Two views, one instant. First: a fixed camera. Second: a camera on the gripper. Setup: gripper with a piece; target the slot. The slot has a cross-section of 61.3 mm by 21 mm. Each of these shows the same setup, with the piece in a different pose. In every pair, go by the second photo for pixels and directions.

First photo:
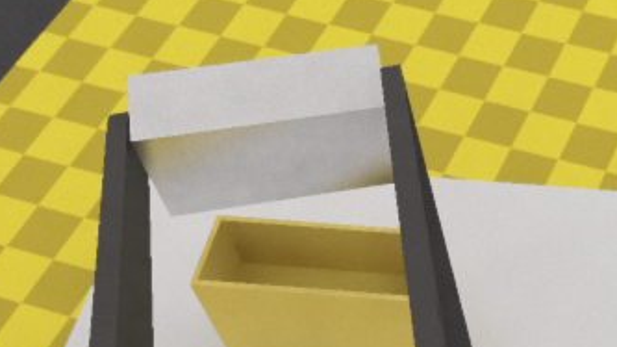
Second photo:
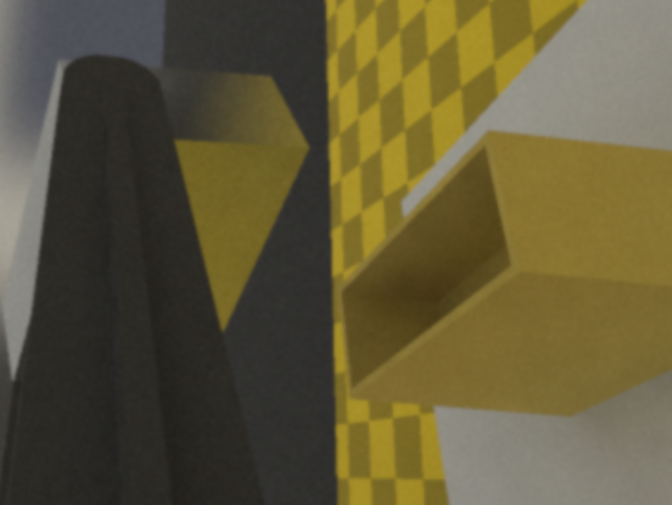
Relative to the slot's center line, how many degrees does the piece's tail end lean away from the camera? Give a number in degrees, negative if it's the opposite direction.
-9
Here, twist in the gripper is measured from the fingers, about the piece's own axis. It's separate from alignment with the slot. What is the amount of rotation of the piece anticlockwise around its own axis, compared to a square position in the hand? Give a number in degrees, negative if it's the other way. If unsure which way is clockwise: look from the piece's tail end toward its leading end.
0
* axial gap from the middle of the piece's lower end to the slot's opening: 32.1 mm

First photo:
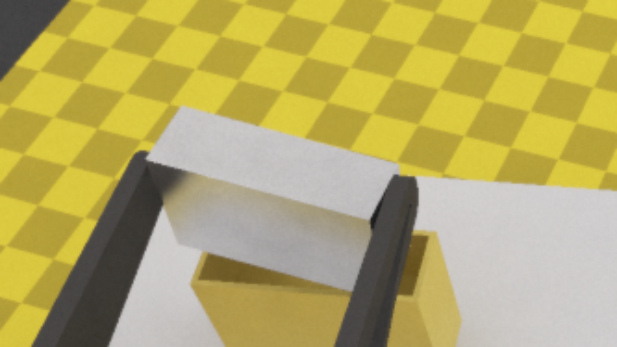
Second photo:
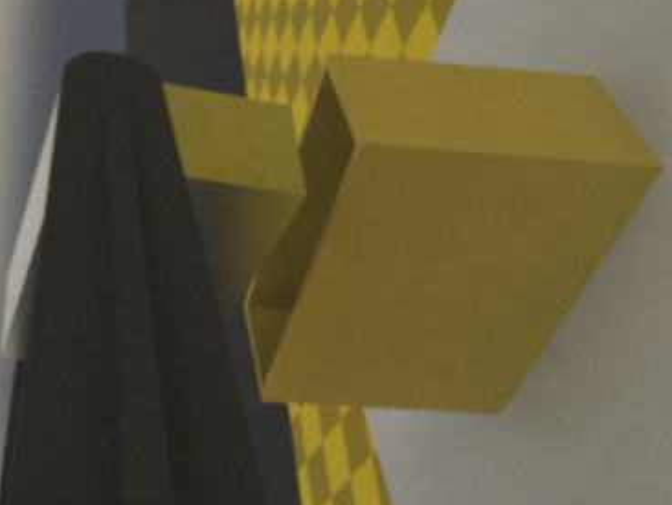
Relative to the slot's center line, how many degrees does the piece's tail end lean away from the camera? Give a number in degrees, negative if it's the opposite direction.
-4
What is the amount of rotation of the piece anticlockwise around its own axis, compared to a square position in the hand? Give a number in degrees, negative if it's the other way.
-9
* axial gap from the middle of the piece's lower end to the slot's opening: 10.7 mm

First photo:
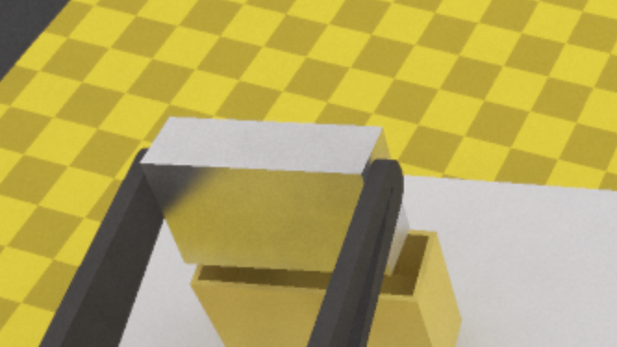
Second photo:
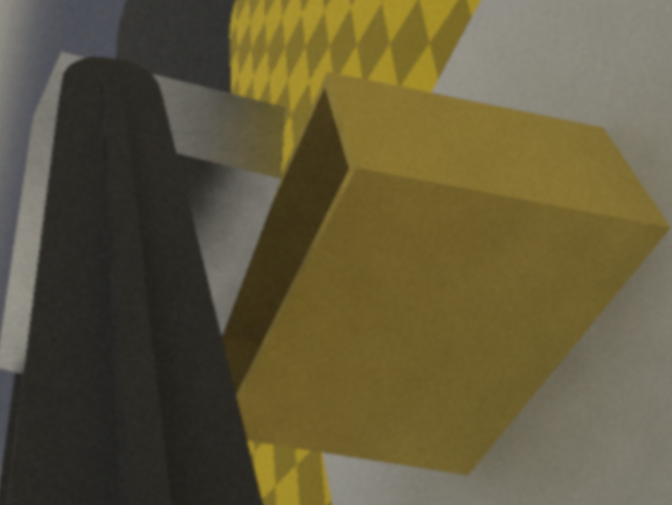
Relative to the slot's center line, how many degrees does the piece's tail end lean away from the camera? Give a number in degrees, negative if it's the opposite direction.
9
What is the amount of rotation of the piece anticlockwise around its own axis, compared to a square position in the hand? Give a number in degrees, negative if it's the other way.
0
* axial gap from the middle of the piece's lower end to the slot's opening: 5.2 mm

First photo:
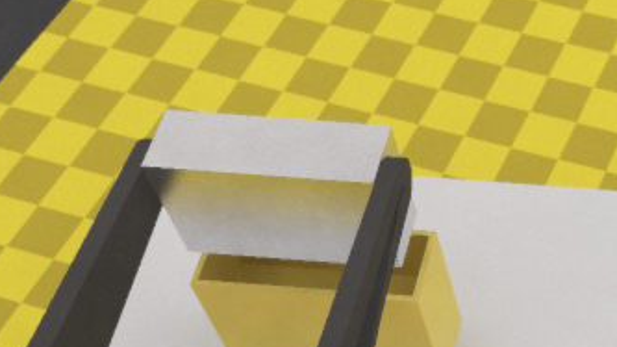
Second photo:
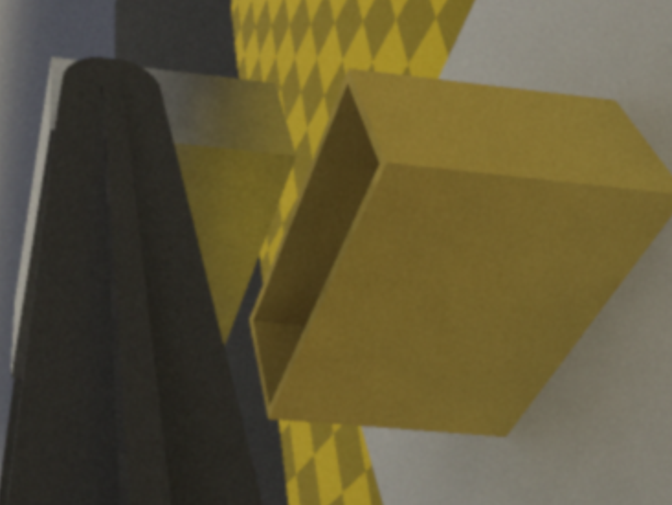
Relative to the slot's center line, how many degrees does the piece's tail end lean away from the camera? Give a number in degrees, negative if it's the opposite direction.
0
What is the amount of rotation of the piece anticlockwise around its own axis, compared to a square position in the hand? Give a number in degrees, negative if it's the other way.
0
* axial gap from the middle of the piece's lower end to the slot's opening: 12.4 mm
